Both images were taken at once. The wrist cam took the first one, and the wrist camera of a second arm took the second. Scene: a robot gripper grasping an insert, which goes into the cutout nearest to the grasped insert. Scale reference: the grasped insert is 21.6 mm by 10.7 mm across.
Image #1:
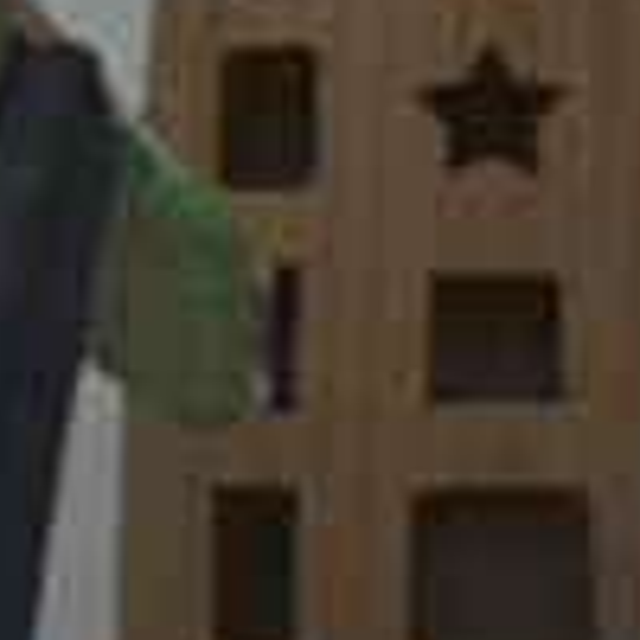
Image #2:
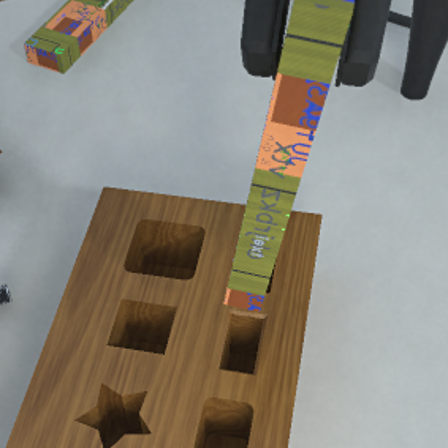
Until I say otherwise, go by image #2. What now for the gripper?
Swing the insert's rear end 7° to the left, pivoting on its tip. Shift the insert 1 mm to the left and 7 mm toward the viewer. Then guide it straight in.
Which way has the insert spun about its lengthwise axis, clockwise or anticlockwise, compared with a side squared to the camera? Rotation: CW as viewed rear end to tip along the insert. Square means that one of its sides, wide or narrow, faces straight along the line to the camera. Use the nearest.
anticlockwise
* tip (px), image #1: (228, 344)
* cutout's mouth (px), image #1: (259, 338)
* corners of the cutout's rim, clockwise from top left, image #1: (224, 265), (299, 265), (296, 414), (218, 413)
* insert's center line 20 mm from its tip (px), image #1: (176, 301)
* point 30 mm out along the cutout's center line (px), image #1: (218, 278)
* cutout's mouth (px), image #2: (242, 341)
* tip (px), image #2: (247, 279)
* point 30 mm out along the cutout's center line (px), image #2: (245, 284)
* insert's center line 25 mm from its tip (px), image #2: (262, 224)
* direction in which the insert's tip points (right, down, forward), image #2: [-0.08, 0.52, 0.85]
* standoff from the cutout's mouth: 24 mm
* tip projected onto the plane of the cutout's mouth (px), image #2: (244, 324)
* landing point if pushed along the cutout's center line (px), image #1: (259, 385)
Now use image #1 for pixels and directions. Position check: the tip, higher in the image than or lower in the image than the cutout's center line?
lower
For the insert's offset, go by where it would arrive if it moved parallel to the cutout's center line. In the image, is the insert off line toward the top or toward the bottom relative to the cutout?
Toward the bottom
